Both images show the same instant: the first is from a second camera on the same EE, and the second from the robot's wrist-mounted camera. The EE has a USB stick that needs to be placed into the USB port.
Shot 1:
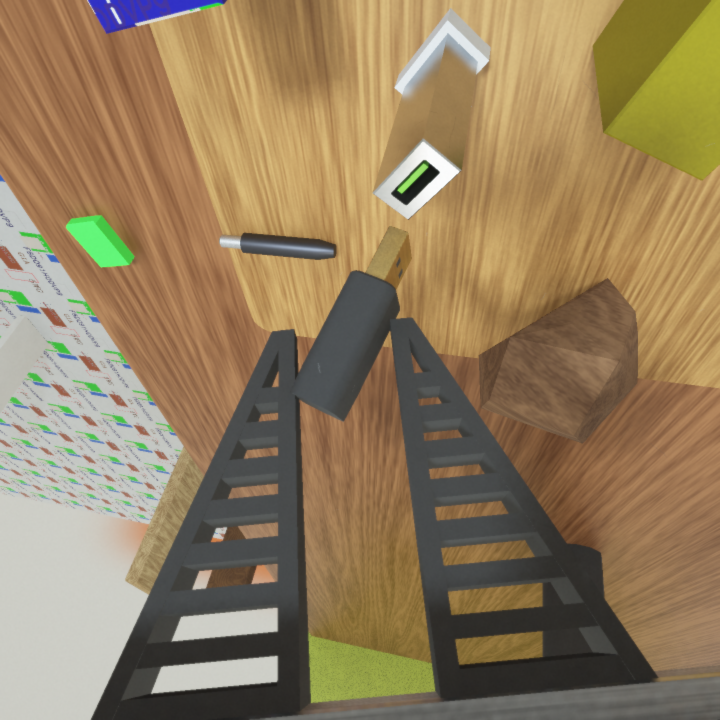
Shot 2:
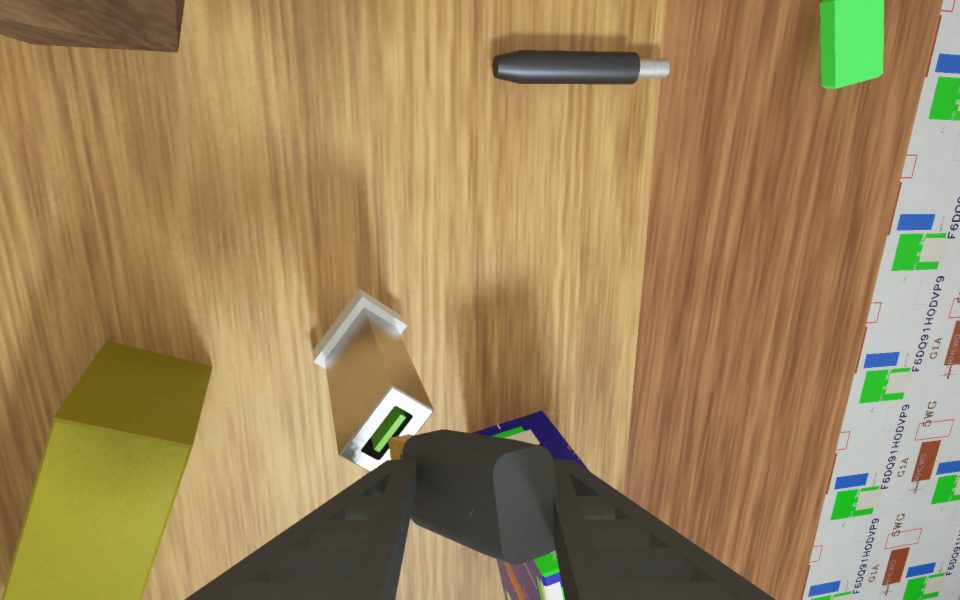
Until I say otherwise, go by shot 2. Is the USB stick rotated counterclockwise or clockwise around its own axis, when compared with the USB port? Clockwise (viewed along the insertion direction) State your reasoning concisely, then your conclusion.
Across its tip, its midline runs from (398, 435) to (406, 500)
Matched to the USB port, that would run from (416, 438) to (387, 498)
So it's rolled about 37° counterclockwise
=> counterclockwise
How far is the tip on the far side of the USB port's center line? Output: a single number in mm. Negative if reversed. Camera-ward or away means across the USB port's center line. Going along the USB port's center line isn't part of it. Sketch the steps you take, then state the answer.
Shot 2: tip at (402, 468), USB port at (387, 433)
Shot 1: tip at (401, 242), USB port at (414, 183)
Let g be the gap along the axis, d the offset away from shot 2's camera, and s the offset to the right in shot 2
s ≈ 0.9 mm
In shot 2 it looks 6.9 mm out along the axis: 0.5 g + 0.86 d - 0.01 s = 6.9
In shot 1 it looks 12.3 mm out along the axis: 0.58 g - 0.75 d + 0.31 s = 12.3
Solving: g = 17.8 mm, d = -2.3 mm
=> -2.3
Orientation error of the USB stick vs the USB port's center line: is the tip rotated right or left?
left
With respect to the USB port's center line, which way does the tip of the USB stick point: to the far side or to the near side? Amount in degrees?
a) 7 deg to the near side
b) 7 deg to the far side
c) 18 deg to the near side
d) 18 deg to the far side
d
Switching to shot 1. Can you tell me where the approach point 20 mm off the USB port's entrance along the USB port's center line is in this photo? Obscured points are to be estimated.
(401, 240)
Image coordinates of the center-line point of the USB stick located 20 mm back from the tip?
(360, 322)
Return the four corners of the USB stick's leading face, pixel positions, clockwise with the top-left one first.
(389, 224), (408, 231), (412, 258), (394, 251)
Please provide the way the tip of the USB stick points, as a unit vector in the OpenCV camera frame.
[0.44, -0.88, 0.16]
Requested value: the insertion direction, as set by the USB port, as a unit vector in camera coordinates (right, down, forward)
[0.20, -0.80, 0.56]
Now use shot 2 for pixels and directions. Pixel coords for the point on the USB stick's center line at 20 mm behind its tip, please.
(455, 483)
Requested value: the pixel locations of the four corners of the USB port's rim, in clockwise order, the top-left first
(395, 404), (414, 415), (379, 461), (359, 451)
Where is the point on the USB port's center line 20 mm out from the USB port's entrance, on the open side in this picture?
(402, 486)
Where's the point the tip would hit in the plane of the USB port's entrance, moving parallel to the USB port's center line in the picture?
(388, 422)
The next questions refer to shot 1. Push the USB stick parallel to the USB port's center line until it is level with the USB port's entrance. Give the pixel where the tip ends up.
(412, 192)
